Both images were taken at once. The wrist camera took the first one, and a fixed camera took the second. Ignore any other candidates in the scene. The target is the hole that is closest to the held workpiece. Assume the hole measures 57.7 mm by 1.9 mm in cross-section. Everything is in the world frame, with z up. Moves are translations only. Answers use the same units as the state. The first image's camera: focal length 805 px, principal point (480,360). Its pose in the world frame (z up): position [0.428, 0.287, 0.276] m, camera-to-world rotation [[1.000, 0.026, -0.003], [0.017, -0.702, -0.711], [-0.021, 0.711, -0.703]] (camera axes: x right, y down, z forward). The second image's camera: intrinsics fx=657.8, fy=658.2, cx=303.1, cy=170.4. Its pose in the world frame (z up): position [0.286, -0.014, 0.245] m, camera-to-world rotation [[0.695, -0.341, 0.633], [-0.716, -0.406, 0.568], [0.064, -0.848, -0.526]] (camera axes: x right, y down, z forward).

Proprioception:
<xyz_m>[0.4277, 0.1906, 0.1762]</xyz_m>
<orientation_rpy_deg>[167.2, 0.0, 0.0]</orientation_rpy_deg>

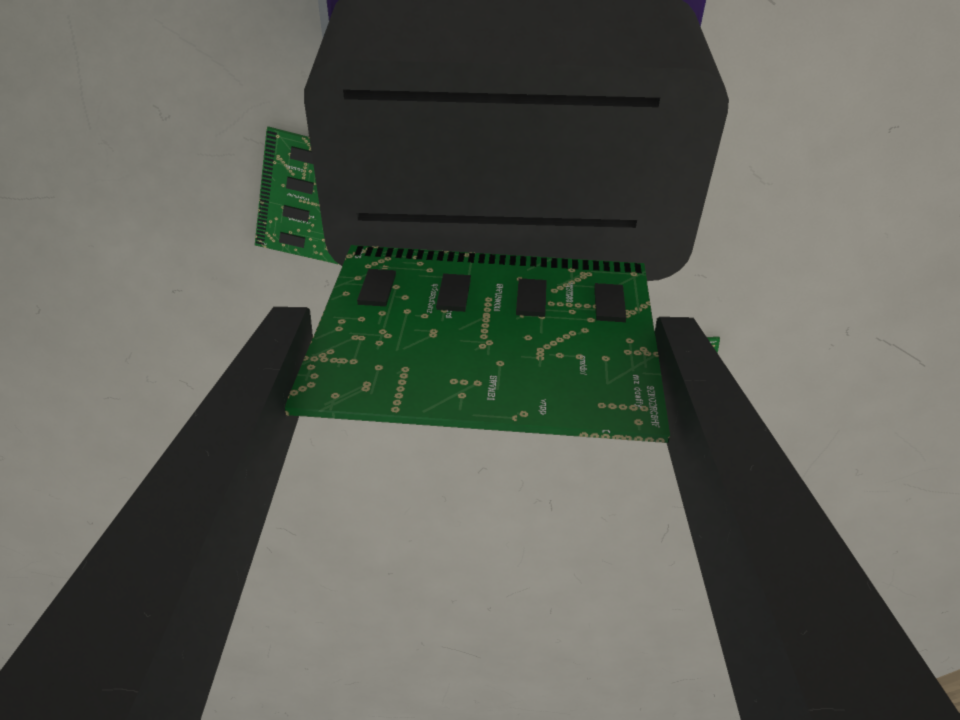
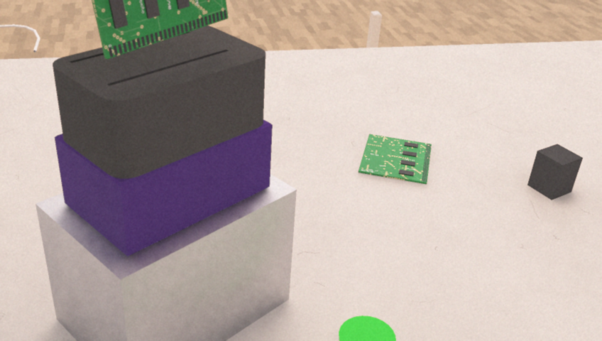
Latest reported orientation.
[167.2, 0.0, 0.0]

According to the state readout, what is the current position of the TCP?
[0.4277, 0.1906, 0.1762]
